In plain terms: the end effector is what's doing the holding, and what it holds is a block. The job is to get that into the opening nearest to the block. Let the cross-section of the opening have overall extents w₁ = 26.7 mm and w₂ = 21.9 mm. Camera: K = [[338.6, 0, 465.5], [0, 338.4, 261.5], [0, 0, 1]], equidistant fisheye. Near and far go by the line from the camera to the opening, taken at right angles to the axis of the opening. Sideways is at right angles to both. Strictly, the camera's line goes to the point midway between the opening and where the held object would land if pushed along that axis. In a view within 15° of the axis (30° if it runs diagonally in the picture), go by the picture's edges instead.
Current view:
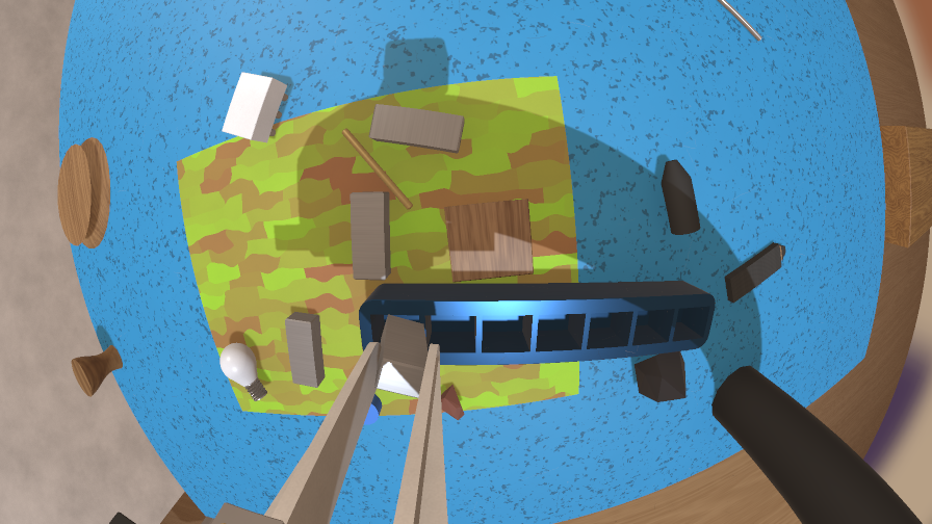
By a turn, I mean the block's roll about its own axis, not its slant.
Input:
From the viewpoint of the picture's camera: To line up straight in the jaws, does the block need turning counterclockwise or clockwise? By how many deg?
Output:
Counterclockwise, 19°

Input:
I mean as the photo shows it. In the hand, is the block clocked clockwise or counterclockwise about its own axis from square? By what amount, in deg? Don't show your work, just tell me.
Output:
Clockwise, 19°

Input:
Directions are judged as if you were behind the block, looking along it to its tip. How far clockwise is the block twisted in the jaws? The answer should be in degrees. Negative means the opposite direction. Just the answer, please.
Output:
+19
